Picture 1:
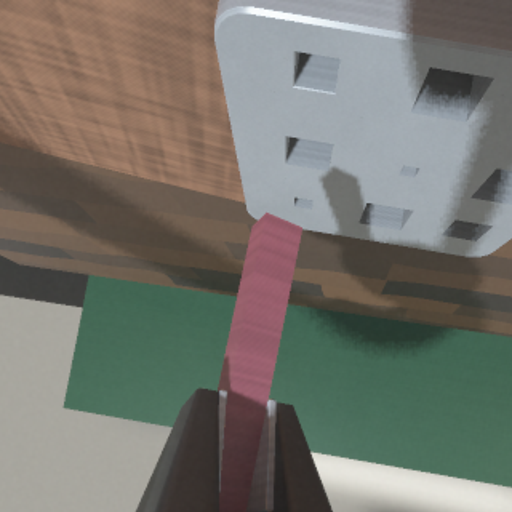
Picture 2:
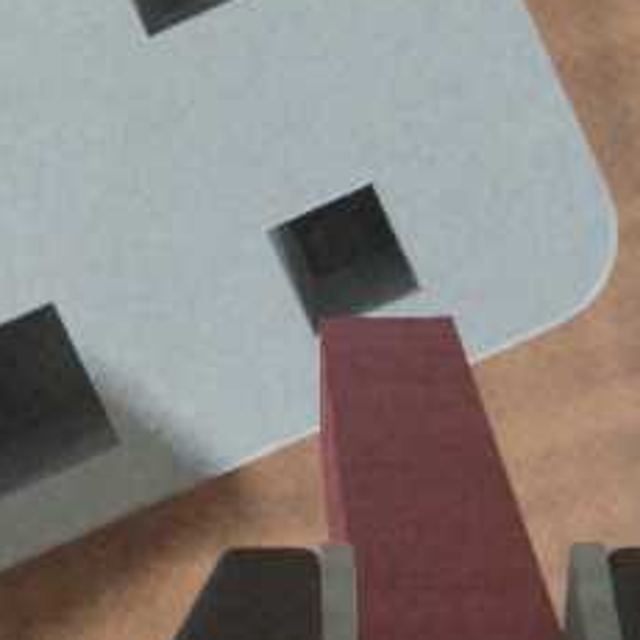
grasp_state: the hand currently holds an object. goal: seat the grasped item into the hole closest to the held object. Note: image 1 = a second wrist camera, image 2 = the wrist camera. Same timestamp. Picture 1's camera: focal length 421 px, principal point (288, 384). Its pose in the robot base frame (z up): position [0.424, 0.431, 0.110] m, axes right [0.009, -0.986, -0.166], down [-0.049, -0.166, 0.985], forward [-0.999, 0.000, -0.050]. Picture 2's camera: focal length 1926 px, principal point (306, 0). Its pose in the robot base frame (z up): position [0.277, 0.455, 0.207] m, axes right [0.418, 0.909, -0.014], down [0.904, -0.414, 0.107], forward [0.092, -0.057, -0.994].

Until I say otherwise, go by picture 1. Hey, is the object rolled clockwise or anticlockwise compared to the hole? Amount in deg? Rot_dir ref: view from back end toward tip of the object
25 degrees clockwise

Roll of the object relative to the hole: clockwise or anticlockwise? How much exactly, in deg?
25 degrees clockwise

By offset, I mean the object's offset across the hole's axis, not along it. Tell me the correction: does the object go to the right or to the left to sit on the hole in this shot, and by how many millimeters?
To the right, 3.2 millimeters

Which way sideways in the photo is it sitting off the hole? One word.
left

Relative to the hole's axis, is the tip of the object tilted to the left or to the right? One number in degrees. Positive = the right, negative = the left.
+2

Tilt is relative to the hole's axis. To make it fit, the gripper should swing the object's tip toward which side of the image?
Left

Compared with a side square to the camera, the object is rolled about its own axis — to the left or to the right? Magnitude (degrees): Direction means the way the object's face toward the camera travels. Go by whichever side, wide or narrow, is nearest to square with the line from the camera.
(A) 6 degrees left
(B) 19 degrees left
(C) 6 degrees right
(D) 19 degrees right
D

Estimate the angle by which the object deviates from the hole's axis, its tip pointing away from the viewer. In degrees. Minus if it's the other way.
+2

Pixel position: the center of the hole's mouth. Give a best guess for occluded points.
(315, 74)

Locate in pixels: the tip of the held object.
(276, 227)

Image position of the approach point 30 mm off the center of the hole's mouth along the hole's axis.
(296, 184)

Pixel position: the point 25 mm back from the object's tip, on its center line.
(257, 321)

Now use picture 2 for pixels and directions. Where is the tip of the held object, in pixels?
(385, 380)

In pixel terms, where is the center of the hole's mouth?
(342, 259)

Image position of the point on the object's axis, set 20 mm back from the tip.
(407, 483)

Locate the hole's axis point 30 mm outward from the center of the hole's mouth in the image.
(344, 348)

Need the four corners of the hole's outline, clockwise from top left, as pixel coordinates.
(264, 231), (371, 183), (419, 287), (313, 334)

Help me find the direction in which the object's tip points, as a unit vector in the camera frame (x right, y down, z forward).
[-0.03, -0.14, 0.99]

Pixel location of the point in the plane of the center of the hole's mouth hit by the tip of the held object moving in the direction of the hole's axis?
(374, 249)

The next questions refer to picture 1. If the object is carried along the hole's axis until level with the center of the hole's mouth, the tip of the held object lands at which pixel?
(303, 71)

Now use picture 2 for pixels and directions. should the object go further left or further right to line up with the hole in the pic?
further left

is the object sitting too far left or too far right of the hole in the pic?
too far right

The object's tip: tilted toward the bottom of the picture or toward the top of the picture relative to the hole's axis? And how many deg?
2 degrees up
